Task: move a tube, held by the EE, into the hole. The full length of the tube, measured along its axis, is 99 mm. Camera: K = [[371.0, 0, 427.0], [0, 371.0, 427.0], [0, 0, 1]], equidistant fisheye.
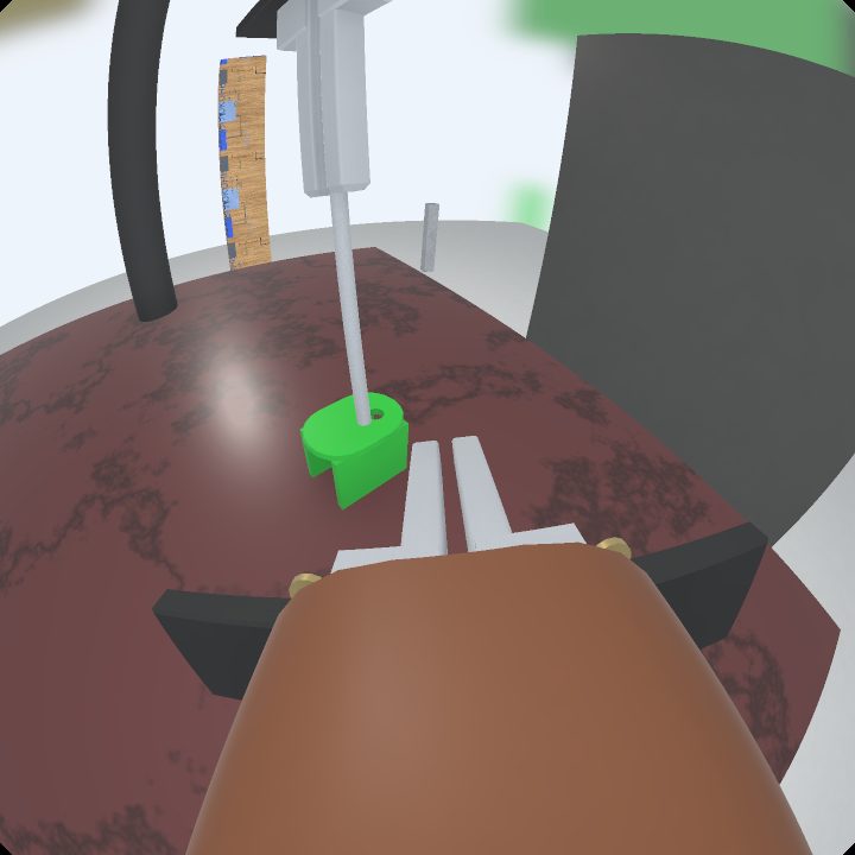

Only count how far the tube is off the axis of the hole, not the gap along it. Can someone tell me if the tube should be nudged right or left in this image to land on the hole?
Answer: It should be nudged right.
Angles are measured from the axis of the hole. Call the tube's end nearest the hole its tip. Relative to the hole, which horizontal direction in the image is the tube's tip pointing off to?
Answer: Right
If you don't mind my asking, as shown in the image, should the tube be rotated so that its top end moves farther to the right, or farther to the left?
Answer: Its top end should move 4.9° farther to the right.
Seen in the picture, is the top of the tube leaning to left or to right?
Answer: left
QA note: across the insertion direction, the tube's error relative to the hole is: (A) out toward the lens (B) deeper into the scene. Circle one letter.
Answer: A
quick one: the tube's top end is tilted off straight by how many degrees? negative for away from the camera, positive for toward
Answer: -6.9°
